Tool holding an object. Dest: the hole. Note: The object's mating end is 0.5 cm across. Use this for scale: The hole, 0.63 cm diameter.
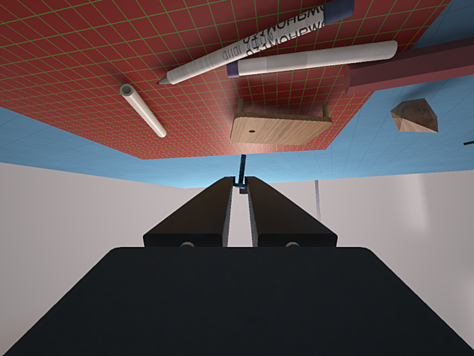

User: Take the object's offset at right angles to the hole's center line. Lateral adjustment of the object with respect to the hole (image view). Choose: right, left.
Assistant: Right
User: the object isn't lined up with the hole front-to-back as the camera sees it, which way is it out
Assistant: forward, toward the camera
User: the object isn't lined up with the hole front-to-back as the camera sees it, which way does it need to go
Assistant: back, away from the camera
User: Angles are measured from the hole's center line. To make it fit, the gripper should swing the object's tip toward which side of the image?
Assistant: Left
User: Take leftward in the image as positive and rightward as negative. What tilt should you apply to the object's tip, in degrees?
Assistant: 6.7°
